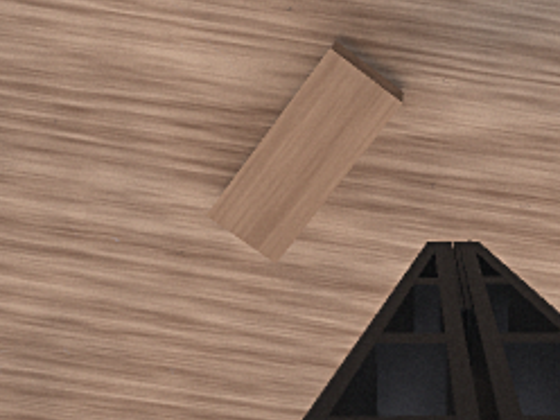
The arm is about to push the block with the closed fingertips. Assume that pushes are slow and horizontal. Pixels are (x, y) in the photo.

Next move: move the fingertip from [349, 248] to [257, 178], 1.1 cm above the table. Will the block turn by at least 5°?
Yes
